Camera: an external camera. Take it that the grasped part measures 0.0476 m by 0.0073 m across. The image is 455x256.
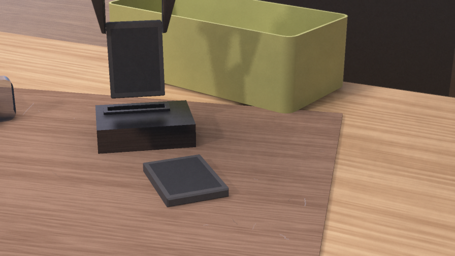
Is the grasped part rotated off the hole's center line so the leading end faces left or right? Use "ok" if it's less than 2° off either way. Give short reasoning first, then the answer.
Leading end at (138, 96)
50 mm back along its center line: (134, 40)
If it were straight, that would be at (135, 41)
The difference has a component of 0.8 px left
At about 1.16 px/mm, that's 0.8 / 1.16 = 0.7 mm
Its upper end leans asin(0.7 / 50) = 1° that way, so its leading end points right
Answer: ok

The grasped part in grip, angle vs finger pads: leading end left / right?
right

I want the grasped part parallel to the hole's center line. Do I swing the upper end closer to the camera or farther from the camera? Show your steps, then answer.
If it were straight, the grasped part would be seen about 71° from end-on
It's seen about 74° from end-on
Its upper end leans 74 - 71 = 3° farther from the camera, so its leading end points closer to the camera
Answer: closer
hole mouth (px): (136, 107)
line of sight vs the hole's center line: 70°
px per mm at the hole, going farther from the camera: 0.4
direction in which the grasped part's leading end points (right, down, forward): [0.02, 0.95, 0.32]
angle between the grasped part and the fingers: 6°
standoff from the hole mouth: 8.7 mm
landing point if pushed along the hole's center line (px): (138, 105)
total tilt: 4°
